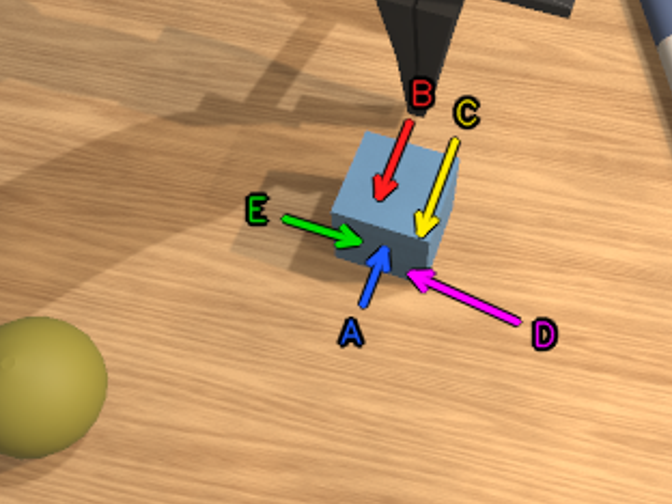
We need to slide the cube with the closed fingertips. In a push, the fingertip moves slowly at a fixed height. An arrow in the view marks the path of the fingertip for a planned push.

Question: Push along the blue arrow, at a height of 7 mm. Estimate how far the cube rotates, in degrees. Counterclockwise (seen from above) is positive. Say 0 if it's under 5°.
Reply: 0
